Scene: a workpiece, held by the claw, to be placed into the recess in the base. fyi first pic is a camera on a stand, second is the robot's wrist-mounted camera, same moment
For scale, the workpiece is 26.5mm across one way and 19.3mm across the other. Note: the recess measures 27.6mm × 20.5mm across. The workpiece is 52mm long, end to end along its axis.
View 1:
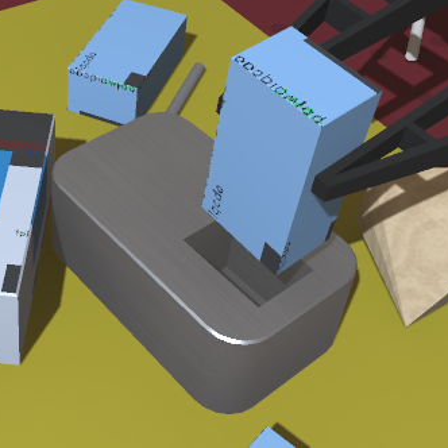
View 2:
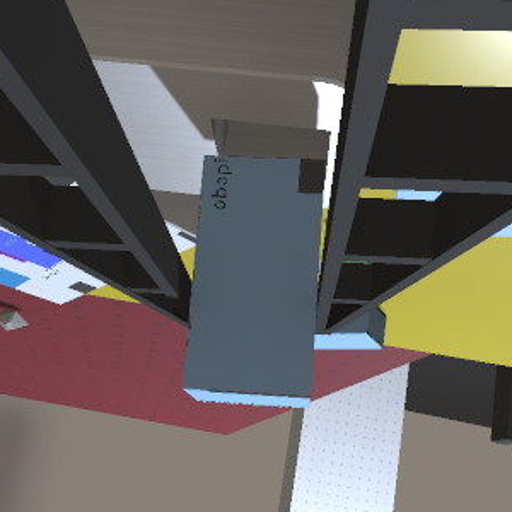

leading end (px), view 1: (264, 223)
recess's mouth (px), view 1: (247, 254)
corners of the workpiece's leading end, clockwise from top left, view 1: (201, 207), (254, 175), (328, 239), (275, 276)
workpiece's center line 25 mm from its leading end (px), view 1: (282, 157)
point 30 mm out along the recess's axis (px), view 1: (264, 170)
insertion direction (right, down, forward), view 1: [-0.02, 0.79, 0.61]
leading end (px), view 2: (266, 179)
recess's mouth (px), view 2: (271, 151)
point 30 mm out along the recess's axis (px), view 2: (252, 266)
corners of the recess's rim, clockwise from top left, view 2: (210, 118), (331, 130), (325, 181), (220, 169)
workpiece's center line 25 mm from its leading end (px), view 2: (258, 282)
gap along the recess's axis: 9.8 mm
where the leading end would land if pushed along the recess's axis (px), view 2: (272, 142)
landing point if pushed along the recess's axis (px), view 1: (258, 249)

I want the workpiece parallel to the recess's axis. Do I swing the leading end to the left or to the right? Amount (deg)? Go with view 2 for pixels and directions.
5 deg right

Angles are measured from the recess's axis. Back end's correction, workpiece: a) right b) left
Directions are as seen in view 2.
b

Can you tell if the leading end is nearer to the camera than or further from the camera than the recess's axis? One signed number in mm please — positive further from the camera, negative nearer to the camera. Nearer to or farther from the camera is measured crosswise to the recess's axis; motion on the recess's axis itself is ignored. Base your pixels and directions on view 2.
-3.8

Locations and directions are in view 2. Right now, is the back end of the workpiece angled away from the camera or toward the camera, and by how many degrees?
Away from the camera, 2 degrees

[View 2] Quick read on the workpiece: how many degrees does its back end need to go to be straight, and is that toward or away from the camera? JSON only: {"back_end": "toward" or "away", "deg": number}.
{"back_end": "toward", "deg": 2}

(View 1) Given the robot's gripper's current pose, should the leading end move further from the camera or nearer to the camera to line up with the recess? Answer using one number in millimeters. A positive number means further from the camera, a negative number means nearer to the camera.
-2.8

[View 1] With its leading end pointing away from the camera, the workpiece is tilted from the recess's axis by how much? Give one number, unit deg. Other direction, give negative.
5

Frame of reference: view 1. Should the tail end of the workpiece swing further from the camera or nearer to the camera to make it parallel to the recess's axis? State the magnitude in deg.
5 deg further
